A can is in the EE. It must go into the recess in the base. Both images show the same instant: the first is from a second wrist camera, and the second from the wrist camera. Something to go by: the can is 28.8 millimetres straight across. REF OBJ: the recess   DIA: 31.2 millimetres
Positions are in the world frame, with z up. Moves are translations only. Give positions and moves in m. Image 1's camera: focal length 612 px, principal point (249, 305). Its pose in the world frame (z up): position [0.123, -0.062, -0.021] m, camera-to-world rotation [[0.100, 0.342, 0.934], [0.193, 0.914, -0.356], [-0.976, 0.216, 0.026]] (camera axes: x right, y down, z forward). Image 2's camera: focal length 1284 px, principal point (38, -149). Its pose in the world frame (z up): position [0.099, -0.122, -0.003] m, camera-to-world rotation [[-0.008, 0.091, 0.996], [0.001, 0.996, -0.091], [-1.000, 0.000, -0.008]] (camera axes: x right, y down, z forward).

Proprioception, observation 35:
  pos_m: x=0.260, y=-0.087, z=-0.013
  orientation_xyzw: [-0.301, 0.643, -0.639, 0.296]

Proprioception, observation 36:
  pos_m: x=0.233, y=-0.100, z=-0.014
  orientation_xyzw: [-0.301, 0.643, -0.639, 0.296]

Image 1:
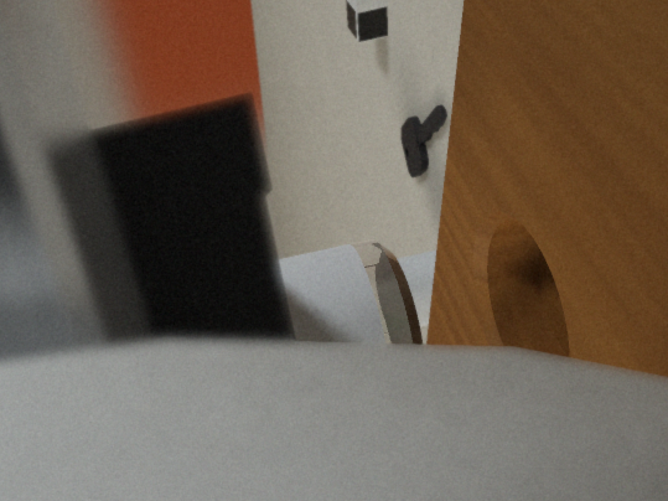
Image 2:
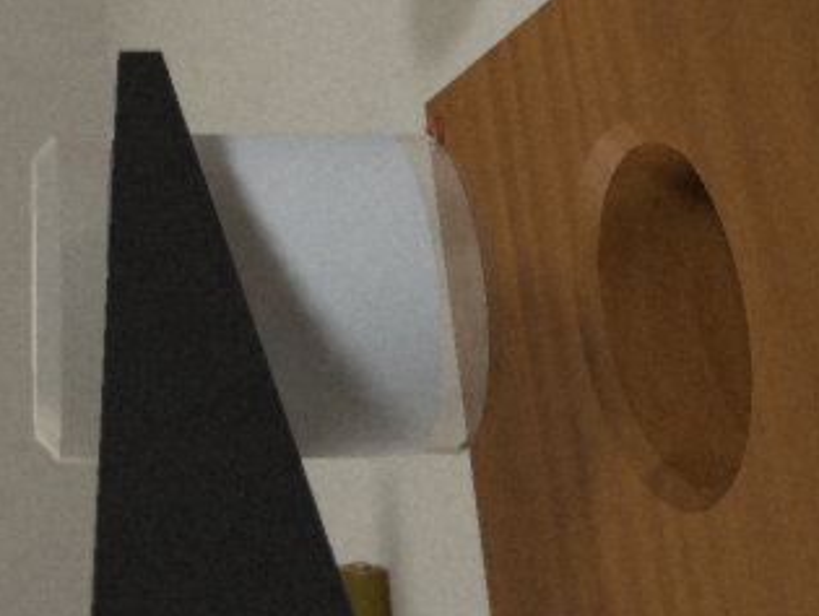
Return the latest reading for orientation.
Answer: [-0.301, 0.643, -0.639, 0.296]
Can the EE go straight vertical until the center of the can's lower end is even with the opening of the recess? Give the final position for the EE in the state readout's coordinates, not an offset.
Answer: x=0.233, y=-0.100, z=-0.034
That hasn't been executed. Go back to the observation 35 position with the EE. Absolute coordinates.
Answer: x=0.260, y=-0.087, z=-0.013
